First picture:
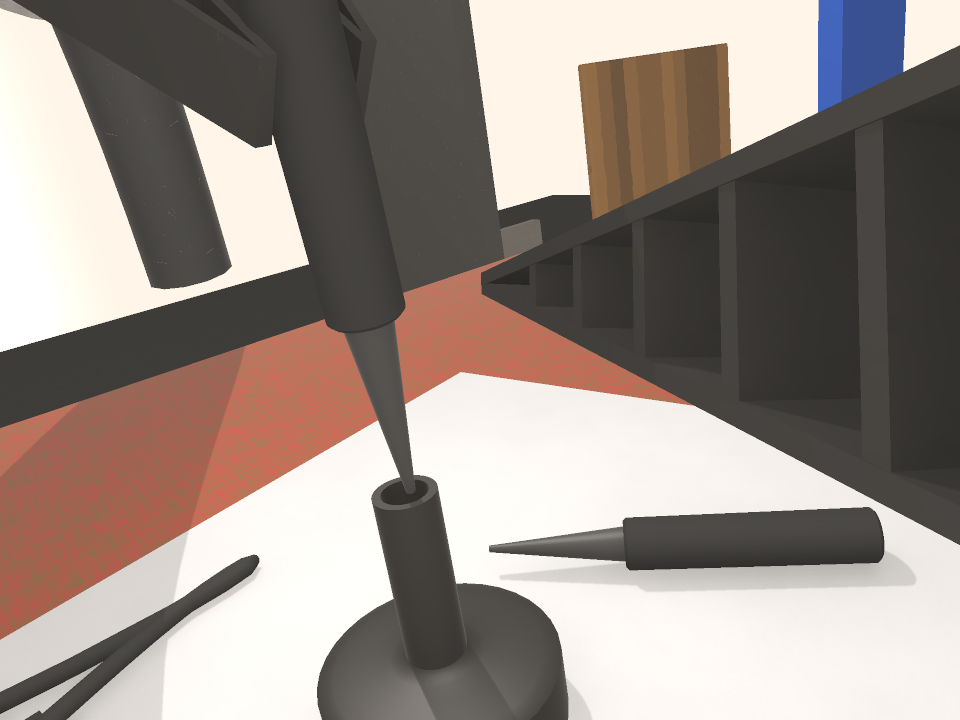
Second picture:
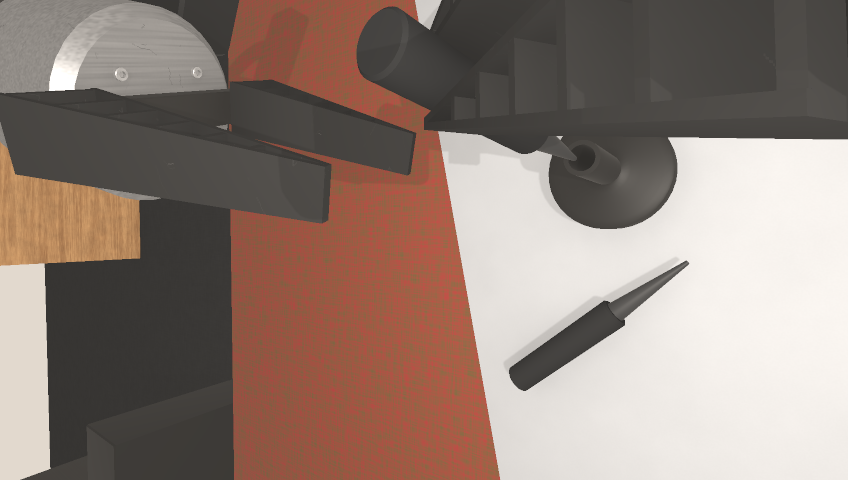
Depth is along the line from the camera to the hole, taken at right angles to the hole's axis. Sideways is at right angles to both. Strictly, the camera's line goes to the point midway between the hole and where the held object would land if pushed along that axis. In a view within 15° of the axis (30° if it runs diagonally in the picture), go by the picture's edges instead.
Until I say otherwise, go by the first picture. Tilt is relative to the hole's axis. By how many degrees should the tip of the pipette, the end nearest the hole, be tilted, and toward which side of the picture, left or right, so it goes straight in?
2° to the left
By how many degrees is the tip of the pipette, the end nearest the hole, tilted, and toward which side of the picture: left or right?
2° to the right
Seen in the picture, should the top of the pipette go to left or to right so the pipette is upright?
right
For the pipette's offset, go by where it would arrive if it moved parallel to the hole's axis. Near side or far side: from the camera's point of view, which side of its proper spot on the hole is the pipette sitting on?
Near side
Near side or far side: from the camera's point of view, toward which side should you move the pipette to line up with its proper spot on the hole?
Far side
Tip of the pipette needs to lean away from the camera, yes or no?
No
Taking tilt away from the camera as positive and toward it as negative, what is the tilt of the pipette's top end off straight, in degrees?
-7°
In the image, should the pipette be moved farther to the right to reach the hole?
No
